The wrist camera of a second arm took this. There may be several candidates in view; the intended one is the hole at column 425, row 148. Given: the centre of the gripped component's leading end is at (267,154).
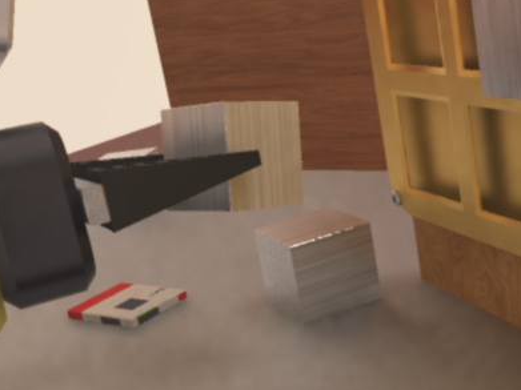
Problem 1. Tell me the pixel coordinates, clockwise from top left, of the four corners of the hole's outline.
(393,95), (446,102), (459,204), (407,187)
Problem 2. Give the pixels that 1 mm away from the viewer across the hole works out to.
1.4
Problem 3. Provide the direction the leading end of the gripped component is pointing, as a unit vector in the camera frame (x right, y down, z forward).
[0.70, -0.08, 0.71]
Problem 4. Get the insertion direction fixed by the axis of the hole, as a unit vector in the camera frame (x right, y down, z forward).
[0.89, -0.26, 0.38]
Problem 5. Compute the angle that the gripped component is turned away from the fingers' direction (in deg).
24.0°
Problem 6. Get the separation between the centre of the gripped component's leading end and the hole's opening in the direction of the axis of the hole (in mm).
51.5 mm
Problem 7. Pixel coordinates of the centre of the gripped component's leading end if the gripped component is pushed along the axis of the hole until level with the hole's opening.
(393,122)
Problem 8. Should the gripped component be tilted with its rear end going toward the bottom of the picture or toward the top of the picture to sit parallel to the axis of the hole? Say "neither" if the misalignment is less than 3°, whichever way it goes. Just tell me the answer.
down
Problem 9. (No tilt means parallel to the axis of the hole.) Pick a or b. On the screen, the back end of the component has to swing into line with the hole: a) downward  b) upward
a
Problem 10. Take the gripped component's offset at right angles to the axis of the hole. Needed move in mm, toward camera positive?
18.8 mm
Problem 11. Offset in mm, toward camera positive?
-18.8 mm
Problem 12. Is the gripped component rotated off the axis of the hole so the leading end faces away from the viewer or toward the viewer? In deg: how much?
away, 23.0°
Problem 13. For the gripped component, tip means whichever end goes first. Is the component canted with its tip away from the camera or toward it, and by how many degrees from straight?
Tip away from the camera, 23.0°
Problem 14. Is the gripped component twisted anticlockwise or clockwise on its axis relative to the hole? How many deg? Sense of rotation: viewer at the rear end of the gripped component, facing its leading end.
anticlockwise, 6.8°
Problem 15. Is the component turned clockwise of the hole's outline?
No.
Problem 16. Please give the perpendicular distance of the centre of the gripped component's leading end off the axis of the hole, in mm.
22.4 mm
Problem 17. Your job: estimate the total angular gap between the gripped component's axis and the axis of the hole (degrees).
24.2°
